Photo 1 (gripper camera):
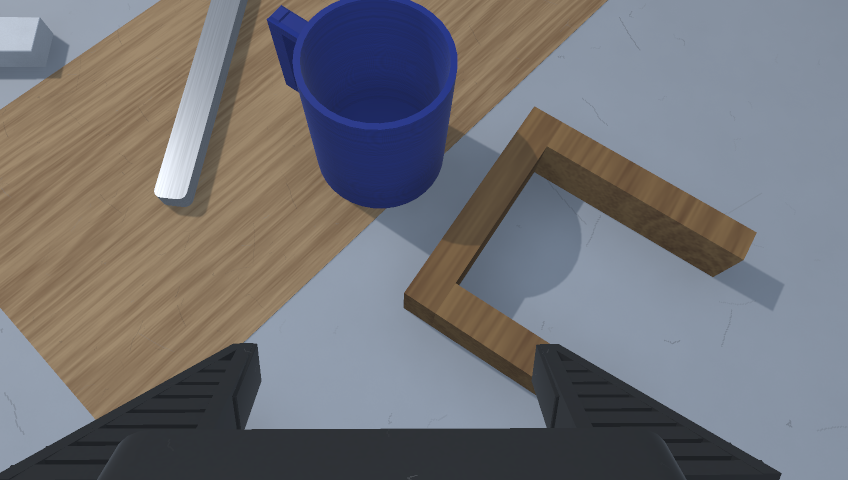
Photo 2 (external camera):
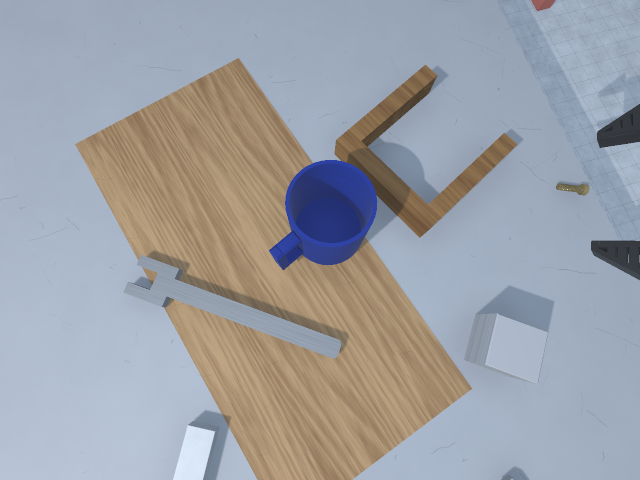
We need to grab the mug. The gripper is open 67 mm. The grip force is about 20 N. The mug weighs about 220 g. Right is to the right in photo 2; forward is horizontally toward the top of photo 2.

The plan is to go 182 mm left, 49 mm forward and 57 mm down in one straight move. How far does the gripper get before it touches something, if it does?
All the way
